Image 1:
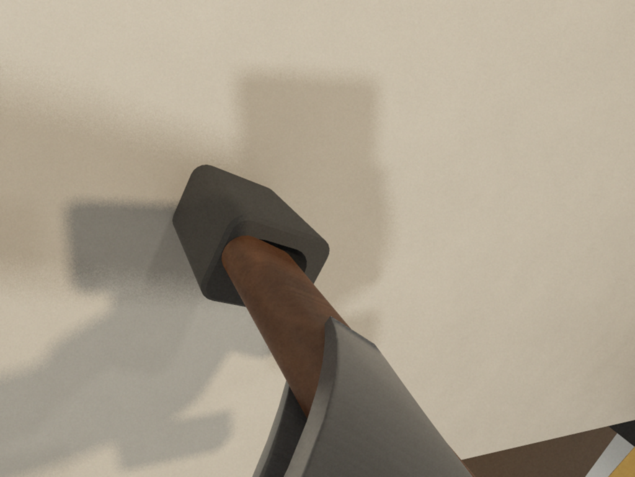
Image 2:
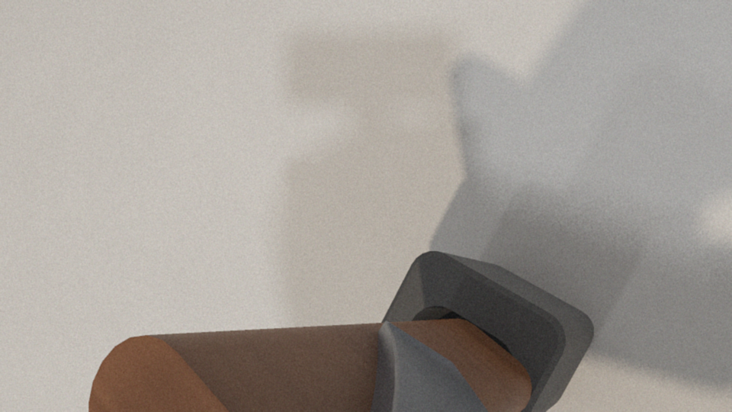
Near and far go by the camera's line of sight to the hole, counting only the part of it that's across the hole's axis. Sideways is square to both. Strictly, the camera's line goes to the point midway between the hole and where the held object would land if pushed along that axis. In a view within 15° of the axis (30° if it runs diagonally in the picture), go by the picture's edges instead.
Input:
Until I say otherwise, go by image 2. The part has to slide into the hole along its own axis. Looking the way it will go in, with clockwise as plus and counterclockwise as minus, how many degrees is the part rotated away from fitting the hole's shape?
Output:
+8°

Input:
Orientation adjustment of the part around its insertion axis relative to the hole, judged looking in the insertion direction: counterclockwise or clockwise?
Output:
counterclockwise

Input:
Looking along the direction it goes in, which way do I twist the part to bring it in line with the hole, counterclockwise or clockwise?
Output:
Twist it 8° counterclockwise.

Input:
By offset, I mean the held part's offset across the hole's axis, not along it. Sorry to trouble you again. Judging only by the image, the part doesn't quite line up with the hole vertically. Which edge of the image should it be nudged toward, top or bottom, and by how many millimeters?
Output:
Top, 4.9 mm

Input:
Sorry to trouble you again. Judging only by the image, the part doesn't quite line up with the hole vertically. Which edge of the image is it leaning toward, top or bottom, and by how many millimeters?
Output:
Bottom, 4.9 mm

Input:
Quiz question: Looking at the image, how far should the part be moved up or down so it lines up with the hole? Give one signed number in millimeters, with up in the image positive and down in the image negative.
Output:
+4.9 mm

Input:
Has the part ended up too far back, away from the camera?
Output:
No

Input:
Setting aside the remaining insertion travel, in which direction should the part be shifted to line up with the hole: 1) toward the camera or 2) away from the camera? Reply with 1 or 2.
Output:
2
